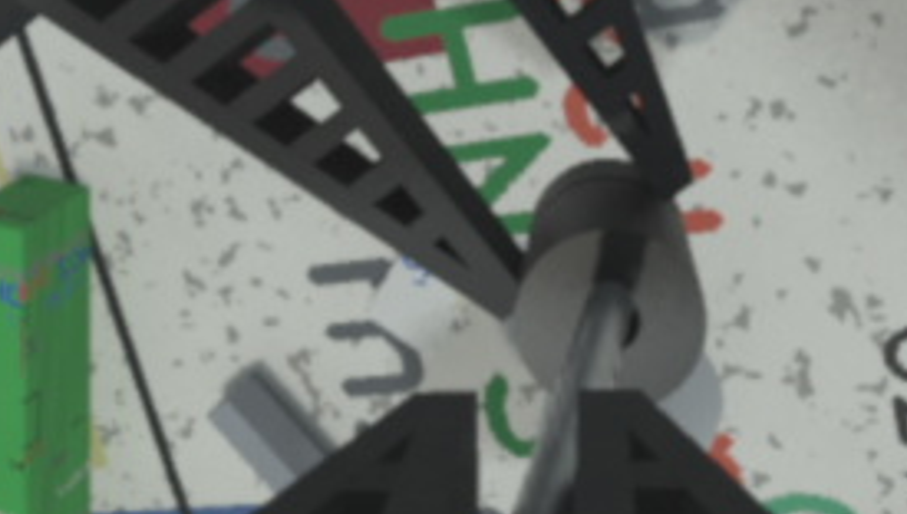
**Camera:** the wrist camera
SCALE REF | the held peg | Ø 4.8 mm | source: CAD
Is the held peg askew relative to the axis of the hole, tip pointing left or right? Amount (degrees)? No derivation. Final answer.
right, 7°

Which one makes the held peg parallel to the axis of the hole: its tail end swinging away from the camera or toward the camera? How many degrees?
toward, 1°
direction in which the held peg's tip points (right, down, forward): [0.13, -0.16, 0.98]
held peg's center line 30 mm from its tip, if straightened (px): [615, 437]

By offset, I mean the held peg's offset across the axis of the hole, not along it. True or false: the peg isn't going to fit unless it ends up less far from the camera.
False

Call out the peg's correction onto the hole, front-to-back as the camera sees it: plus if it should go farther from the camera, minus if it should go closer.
+3.4 mm
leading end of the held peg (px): [609, 303]
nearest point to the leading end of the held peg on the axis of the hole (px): [611, 336]
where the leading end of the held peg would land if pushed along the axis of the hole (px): [609, 291]
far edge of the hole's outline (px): [611, 350]
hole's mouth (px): [610, 323]

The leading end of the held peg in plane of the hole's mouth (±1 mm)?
no
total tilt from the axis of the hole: 7°
